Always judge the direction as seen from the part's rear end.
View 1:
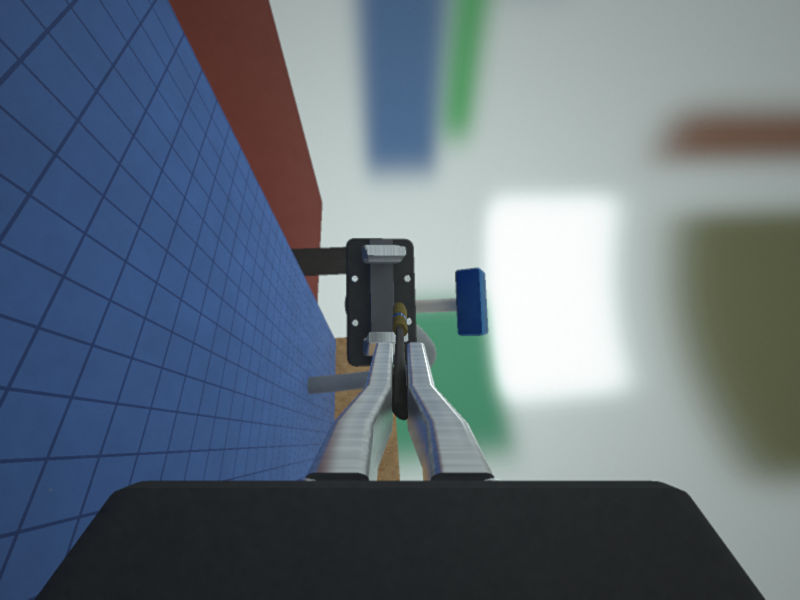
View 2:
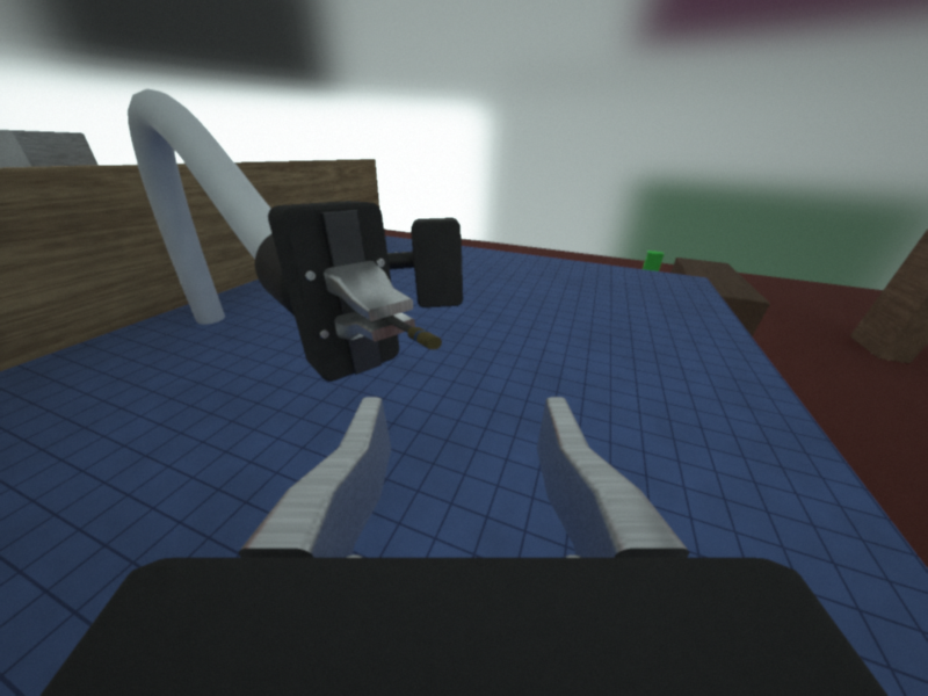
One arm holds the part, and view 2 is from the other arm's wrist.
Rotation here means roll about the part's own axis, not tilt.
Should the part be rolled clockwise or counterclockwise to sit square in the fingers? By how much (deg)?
19 deg clockwise

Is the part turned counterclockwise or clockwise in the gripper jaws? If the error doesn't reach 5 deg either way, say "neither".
counterclockwise
